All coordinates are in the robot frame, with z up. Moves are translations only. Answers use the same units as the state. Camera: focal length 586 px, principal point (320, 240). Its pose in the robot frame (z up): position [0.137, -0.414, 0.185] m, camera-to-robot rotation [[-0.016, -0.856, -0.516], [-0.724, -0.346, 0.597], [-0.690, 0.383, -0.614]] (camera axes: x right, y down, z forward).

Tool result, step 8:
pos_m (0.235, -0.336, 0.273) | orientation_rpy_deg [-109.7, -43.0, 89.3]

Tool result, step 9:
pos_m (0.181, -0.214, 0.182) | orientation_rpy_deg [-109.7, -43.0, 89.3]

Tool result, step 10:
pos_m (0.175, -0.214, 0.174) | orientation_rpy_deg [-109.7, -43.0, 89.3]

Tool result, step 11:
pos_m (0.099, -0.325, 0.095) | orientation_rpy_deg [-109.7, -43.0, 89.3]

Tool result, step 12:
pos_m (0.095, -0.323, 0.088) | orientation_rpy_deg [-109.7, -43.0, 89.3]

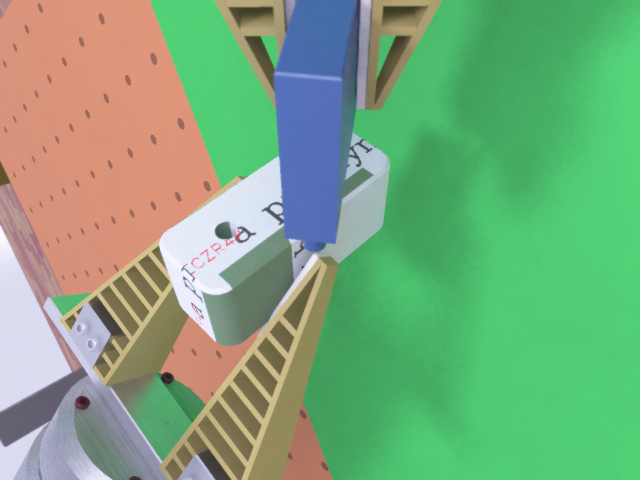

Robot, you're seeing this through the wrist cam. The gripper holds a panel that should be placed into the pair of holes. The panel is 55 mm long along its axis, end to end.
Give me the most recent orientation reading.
[-109.7, -43.0, 89.3]
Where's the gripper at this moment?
(0.095, -0.323, 0.088)
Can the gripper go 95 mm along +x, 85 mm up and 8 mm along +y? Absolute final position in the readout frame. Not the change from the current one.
(0.190, -0.315, 0.173)
